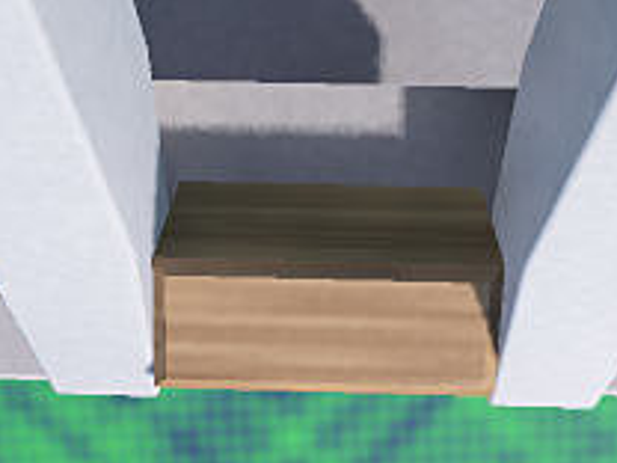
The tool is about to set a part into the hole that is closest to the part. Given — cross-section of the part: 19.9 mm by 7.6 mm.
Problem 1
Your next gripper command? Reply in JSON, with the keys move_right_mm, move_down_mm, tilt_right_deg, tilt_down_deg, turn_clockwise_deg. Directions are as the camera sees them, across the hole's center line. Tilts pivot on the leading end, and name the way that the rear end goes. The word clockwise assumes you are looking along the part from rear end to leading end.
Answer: {"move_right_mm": 0.1, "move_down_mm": -1.2, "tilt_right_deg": 0, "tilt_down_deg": 0, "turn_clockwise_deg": 0}
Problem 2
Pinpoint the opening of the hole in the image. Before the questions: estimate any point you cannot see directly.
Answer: (330, 198)
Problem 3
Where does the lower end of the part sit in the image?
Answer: (328, 239)
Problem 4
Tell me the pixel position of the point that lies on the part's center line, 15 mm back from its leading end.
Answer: (326, 301)
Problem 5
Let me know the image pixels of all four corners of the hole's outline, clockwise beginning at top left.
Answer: (133, 79), (537, 88), (517, 310), (137, 301)
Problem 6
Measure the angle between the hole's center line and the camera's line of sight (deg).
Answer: 13 degrees
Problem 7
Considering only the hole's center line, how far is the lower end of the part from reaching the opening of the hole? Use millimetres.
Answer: Unclear when looking along the axis: probably 0 to 11 mm. A side view would settle it.
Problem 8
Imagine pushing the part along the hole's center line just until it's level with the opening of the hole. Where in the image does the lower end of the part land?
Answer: (329, 215)
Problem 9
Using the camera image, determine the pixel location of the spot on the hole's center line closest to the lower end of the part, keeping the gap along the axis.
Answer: (329, 221)
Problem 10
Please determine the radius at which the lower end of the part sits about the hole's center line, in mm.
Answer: 1.2 mm
